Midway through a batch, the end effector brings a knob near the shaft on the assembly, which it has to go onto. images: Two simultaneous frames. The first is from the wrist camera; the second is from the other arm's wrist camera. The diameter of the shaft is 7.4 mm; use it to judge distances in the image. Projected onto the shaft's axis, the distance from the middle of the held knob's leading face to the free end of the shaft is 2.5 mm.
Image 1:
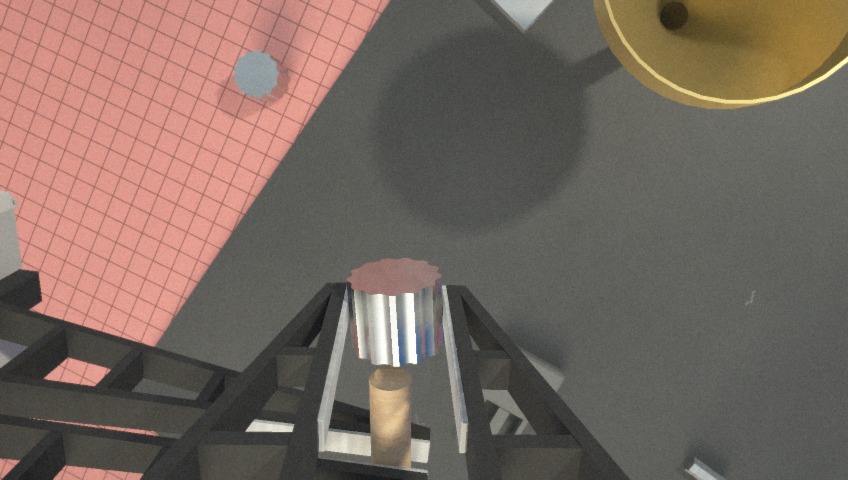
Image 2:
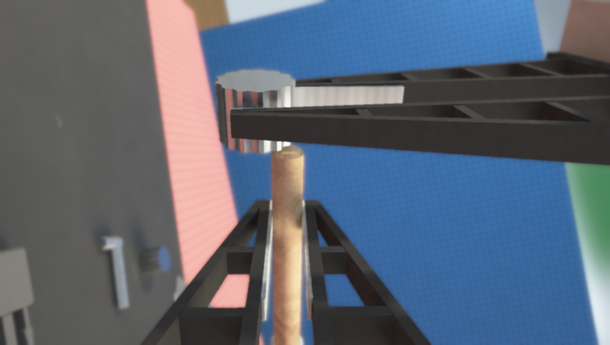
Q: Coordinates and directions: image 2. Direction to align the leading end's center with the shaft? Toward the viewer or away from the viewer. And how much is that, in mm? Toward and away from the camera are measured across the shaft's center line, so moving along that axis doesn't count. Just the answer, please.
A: 1.0 mm toward

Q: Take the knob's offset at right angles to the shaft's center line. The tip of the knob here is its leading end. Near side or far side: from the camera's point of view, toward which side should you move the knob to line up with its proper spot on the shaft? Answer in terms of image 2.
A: Near side

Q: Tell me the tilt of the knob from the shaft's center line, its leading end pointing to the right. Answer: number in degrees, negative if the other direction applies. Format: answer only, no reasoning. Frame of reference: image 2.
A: -0.2

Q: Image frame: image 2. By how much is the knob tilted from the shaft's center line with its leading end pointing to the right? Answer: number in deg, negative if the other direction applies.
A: -0.2

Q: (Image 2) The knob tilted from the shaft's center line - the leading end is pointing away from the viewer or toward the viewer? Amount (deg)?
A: 2.7° away

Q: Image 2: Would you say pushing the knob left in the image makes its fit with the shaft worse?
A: Yes
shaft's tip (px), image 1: (390, 374)
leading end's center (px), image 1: (398, 341)
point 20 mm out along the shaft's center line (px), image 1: (389, 268)
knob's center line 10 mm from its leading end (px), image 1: (395, 292)
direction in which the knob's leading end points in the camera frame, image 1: [0.04, 0.94, 0.34]
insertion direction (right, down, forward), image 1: [-0.01, 0.94, 0.34]
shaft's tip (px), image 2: (287, 149)
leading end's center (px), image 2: (256, 137)
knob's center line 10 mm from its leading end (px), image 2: (255, 94)
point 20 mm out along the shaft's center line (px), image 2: (288, 60)
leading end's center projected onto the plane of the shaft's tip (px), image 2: (257, 147)
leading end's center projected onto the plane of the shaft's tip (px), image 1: (398, 353)
